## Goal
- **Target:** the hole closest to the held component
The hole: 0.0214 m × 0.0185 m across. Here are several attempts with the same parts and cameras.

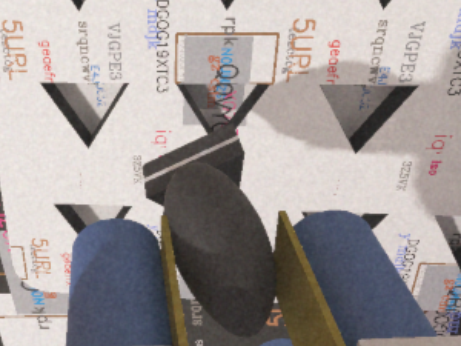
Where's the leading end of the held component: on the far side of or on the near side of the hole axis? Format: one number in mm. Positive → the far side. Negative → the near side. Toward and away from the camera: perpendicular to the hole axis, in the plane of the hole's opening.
-3.6
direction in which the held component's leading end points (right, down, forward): [-0.01, -0.46, 0.89]

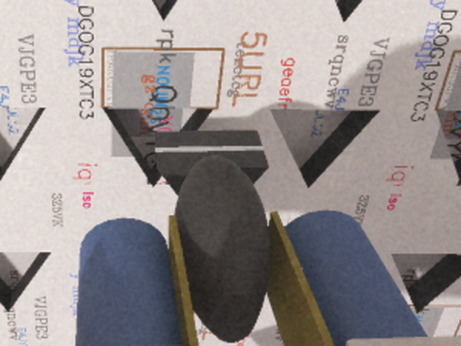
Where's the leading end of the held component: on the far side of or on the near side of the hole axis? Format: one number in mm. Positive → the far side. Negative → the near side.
2.7
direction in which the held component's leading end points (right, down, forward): [0.03, -0.56, 0.83]
